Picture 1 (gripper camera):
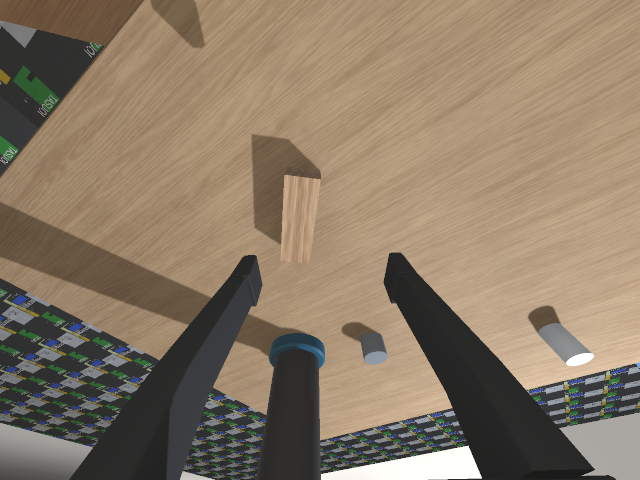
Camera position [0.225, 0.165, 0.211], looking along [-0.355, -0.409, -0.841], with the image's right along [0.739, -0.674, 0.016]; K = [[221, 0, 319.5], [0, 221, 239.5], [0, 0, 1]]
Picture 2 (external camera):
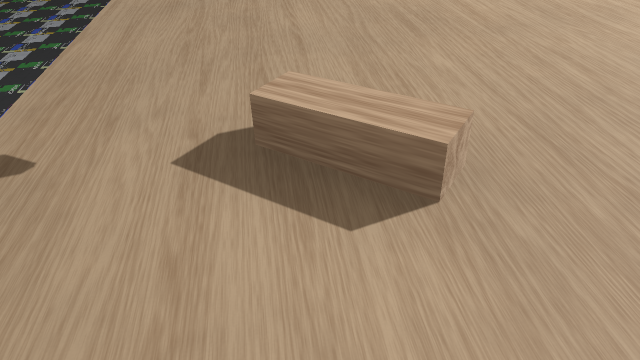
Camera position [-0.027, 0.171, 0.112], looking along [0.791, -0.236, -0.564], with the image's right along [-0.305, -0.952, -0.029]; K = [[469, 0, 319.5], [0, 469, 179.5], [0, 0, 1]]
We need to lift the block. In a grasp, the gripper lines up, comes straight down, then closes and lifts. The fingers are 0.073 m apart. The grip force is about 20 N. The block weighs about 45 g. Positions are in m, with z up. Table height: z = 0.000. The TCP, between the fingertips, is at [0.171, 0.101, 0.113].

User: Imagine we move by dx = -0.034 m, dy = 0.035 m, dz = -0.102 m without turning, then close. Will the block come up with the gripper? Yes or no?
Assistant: No

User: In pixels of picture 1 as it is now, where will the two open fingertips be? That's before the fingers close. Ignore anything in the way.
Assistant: [230, 198] and [307, 197]

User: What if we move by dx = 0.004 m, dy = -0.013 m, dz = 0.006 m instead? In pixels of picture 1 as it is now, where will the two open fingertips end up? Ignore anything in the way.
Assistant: [279, 287] and [406, 285]

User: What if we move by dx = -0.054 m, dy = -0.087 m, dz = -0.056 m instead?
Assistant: [303, 309] and [373, 308]

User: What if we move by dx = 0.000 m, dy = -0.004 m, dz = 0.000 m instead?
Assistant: [265, 274] and [389, 272]

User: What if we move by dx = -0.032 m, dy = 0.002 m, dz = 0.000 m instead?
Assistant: [224, 295] and [340, 293]
